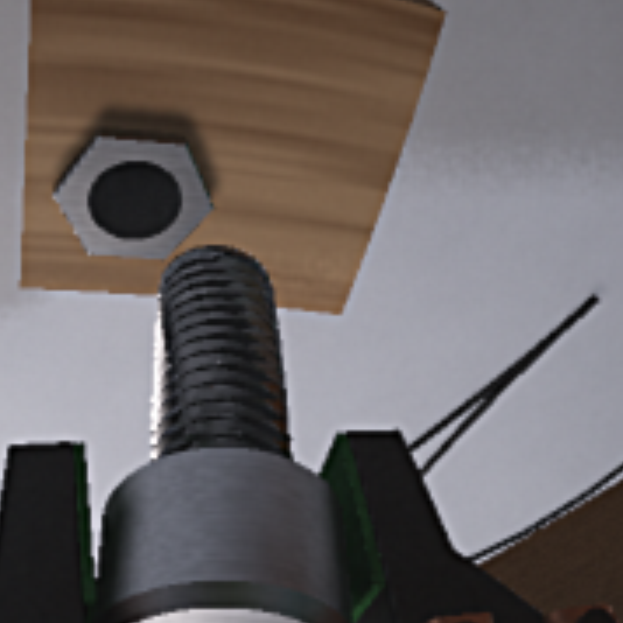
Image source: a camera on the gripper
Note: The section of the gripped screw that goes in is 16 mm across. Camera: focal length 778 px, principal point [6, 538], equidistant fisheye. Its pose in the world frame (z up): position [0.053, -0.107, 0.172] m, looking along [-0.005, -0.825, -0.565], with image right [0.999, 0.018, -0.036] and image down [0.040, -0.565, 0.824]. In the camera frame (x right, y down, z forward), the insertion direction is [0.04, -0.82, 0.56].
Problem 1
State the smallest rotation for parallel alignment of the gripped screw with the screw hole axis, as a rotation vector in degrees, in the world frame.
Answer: [-1, 7, 0]
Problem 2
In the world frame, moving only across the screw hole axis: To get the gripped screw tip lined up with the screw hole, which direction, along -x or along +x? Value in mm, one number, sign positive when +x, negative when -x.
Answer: -6
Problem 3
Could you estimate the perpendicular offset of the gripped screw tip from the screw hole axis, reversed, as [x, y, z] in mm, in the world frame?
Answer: [-6.1, -11.1, 0.0]
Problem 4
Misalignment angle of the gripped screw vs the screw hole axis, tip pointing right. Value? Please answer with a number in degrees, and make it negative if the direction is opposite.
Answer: +7
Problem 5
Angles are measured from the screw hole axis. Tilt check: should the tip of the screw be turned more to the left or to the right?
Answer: left
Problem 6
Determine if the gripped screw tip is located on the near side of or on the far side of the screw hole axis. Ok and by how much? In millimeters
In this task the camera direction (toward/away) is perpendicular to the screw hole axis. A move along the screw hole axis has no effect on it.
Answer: 9 mm to the near side
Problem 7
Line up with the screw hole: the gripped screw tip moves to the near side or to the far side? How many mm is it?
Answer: 9 mm to the far side
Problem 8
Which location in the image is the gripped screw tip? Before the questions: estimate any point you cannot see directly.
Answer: [215, 289]
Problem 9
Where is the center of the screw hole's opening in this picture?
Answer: [135, 201]
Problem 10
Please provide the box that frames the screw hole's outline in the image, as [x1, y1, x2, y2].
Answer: [87, 160, 182, 240]
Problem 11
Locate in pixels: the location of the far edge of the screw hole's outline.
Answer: [144, 239]
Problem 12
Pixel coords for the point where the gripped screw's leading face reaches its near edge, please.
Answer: [208, 245]
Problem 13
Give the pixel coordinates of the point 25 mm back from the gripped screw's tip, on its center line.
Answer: [221, 423]
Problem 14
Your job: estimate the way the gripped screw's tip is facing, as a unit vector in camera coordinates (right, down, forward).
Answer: [0.16, -0.82, 0.55]
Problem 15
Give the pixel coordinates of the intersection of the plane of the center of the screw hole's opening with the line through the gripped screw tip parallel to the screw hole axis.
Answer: [177, 152]
